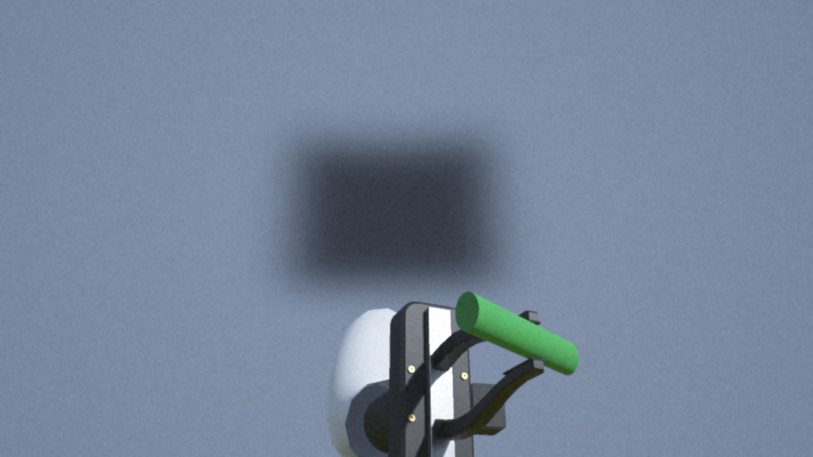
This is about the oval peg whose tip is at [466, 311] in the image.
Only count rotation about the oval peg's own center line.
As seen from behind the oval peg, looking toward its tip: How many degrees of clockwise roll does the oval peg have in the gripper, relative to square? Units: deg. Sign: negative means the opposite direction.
0
